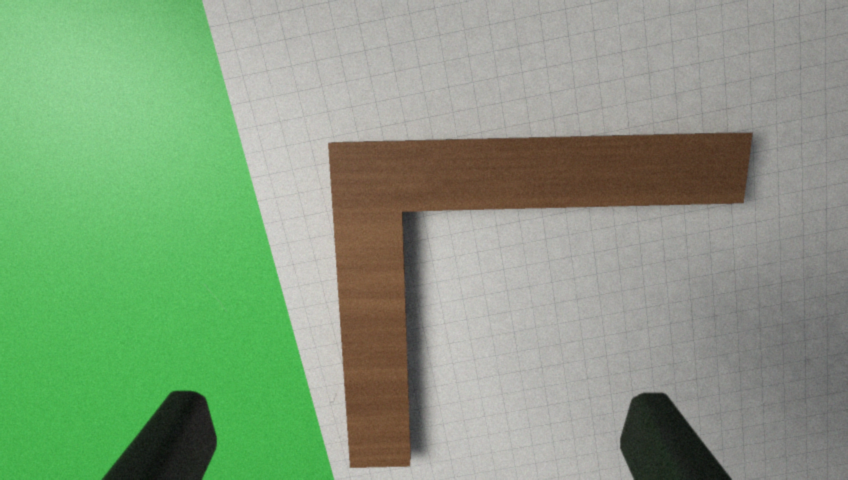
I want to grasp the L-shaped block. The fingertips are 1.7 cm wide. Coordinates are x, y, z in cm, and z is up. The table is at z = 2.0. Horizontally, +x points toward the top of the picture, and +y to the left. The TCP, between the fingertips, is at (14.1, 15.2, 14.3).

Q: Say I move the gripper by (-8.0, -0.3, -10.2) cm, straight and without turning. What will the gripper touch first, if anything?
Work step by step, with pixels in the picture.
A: Path of the gripper's tip: (419, 419) to (426, 446)
Height above the table: 12.3 cm to 2.1 cm
Nothing is in the way.
Answer: Nothing

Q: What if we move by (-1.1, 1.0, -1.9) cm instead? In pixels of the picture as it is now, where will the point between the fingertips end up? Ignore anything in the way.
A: (377, 415)
